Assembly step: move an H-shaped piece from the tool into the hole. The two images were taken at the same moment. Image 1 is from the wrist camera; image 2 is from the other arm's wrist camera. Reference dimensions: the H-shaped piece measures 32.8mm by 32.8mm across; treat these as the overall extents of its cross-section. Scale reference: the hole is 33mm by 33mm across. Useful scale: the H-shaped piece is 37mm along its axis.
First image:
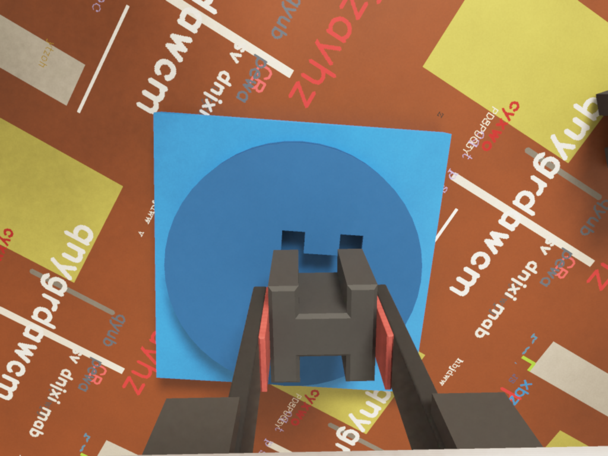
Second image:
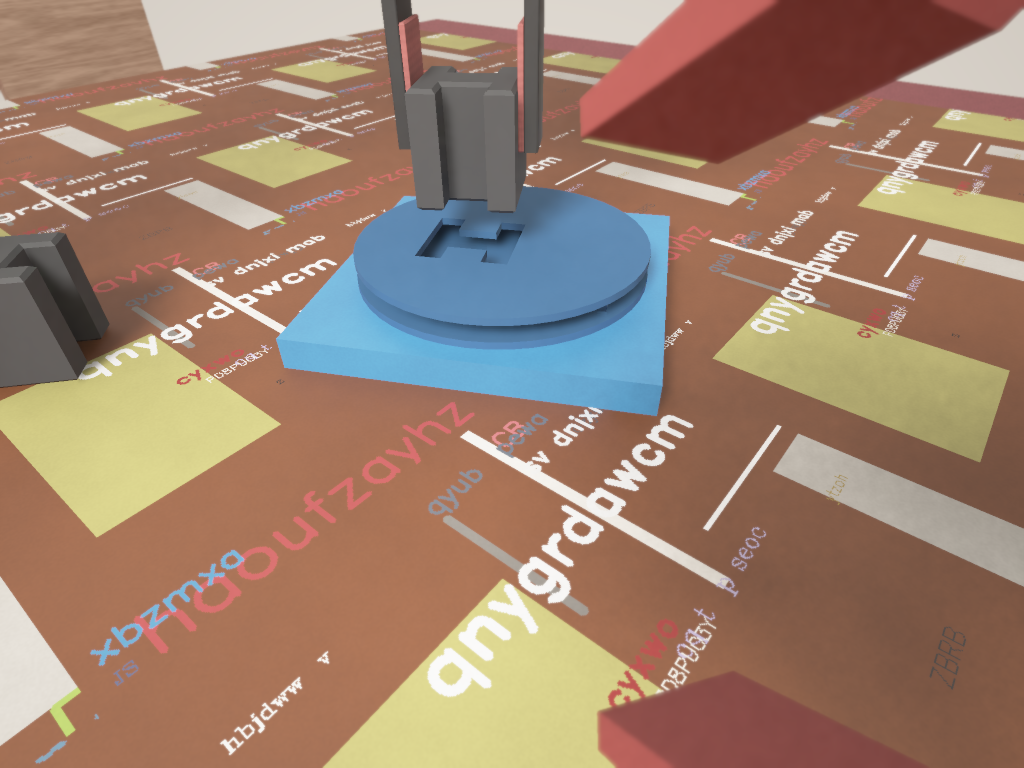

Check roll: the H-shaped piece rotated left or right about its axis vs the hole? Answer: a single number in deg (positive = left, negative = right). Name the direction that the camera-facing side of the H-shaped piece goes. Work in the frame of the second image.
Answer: -5
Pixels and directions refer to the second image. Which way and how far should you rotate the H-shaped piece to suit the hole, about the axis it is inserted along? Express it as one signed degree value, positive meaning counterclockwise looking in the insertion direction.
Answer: -5°
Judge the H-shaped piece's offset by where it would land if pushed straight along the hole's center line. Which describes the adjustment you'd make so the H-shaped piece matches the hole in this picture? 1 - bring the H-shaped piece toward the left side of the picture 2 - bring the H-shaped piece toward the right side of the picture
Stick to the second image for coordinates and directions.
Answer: 1
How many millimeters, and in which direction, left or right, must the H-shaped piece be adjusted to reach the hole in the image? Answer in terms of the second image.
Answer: 2 mm, left
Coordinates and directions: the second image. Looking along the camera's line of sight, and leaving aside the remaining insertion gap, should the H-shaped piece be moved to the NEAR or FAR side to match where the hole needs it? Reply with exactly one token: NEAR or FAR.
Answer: NEAR
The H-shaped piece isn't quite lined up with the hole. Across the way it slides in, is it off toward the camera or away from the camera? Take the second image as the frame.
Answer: away
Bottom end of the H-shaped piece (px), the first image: x=317, y=289
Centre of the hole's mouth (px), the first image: x=319, y=271
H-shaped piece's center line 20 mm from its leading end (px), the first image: x=320, y=312
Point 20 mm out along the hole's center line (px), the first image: x=321, y=290
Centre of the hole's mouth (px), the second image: x=472, y=239
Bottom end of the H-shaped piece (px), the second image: x=474, y=194
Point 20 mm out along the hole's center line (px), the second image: x=469, y=185
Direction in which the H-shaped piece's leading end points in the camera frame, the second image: [0.01, 0.78, 0.63]
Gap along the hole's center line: 17 mm
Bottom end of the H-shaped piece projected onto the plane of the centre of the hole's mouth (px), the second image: x=476, y=238
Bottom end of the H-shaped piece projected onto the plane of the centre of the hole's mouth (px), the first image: x=316, y=273
